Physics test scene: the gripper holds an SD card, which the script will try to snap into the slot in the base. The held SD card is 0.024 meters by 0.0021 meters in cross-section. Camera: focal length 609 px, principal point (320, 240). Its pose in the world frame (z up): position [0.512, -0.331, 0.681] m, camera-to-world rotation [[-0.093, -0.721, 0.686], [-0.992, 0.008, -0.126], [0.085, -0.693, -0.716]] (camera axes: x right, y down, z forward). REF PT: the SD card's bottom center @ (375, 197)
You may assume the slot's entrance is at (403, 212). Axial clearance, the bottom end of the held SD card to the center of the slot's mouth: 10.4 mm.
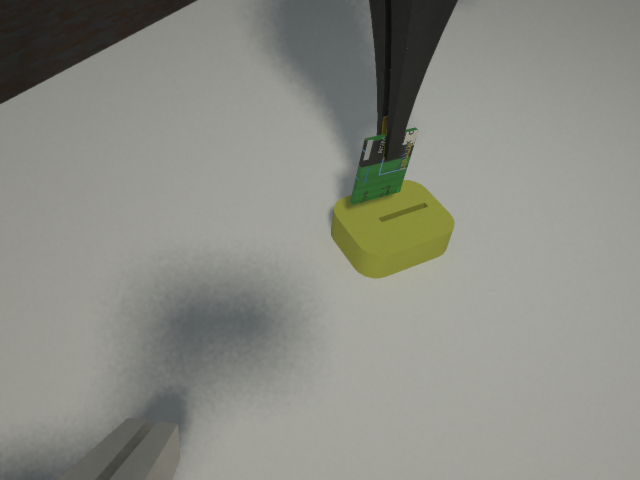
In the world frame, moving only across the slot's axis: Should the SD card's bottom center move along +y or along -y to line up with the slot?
-y

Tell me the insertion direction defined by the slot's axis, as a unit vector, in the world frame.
[0.00, 0.00, -1.00]

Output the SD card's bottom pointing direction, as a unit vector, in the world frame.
[-0.02, 0.06, -1.00]

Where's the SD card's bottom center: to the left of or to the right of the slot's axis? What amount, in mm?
13.2 mm left

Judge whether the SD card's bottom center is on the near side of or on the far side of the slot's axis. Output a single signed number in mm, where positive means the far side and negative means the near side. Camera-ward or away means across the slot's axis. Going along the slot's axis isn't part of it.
-6.3

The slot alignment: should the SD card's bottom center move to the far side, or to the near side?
far side

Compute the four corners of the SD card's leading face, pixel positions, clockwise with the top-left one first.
(349, 202), (397, 189), (399, 192), (352, 205)

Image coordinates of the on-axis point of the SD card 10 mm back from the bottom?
(380, 178)

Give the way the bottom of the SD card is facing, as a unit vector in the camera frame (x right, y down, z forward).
[-0.14, 0.71, 0.69]

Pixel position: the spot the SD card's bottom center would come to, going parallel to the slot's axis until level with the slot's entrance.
(371, 215)

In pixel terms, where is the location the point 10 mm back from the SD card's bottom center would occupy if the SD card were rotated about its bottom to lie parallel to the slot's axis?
(378, 178)

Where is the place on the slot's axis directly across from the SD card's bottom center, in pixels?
(408, 194)
